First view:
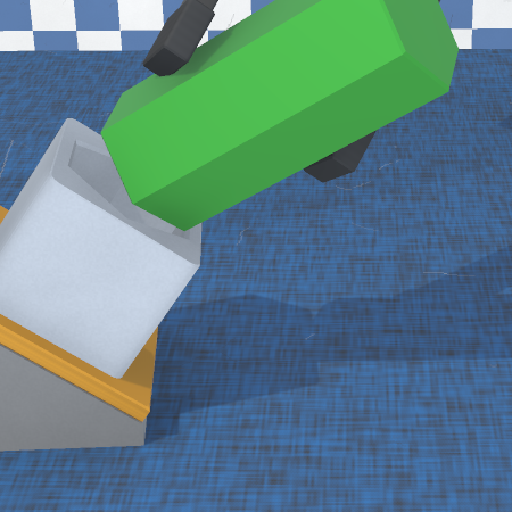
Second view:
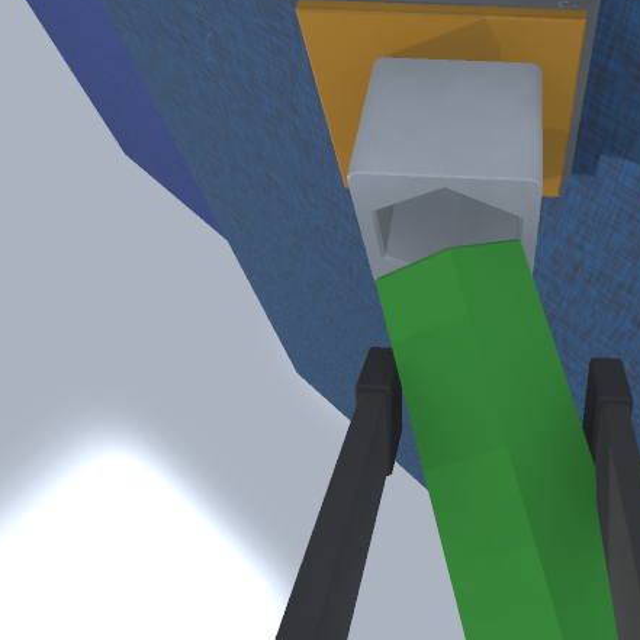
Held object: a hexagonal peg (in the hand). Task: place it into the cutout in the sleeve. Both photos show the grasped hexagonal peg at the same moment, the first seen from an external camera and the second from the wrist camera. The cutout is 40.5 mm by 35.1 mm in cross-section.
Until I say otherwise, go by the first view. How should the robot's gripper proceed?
Tilt the hexagonal peg's rear end 22° left and 17° farther from the camera, pivoting on its tip. Move the hexagonal peg 0.6 mm left and 0.8 mm closer to the camera. Then slide it straight in.
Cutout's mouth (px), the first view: [131, 189]
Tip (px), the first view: [151, 163]
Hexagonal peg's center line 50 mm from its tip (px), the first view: [299, 79]
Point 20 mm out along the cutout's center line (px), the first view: [171, 129]
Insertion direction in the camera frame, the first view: [-0.57, 0.73, 0.38]
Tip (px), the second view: [448, 267]
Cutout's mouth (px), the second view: [448, 239]
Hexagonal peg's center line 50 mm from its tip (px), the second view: [509, 477]
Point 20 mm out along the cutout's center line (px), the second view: [441, 309]
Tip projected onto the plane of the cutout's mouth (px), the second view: [451, 238]
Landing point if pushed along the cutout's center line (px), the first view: [134, 189]
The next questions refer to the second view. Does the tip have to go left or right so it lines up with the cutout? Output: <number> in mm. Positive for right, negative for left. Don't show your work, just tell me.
-0.7
